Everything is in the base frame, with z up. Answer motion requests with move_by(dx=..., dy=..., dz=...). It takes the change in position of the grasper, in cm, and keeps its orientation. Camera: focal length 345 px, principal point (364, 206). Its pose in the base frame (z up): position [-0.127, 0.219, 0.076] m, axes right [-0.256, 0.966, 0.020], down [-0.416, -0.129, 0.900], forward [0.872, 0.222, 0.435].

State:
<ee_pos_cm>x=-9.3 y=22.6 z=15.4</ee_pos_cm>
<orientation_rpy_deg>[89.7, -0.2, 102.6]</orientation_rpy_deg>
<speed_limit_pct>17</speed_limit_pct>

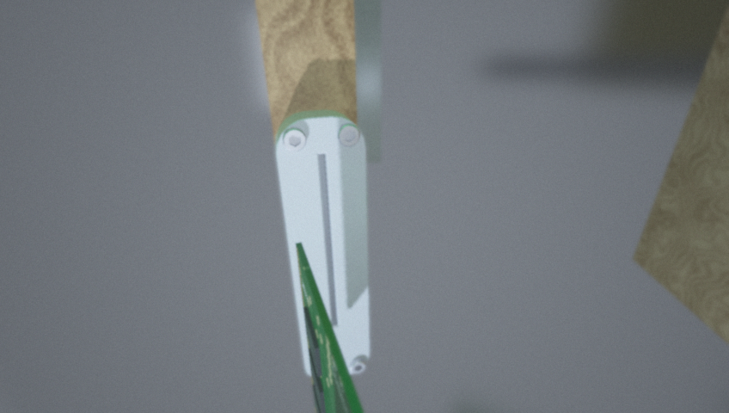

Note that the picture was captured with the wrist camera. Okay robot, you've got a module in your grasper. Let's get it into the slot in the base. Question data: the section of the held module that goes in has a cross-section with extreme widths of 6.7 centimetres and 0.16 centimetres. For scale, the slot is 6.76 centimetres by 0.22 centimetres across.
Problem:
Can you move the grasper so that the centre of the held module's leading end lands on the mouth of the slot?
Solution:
move_by(dx=2.0, dy=1.1, dz=-1.6)

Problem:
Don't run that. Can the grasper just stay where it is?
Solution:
move_by(dx=0.0, dy=0.0, dz=0.0)
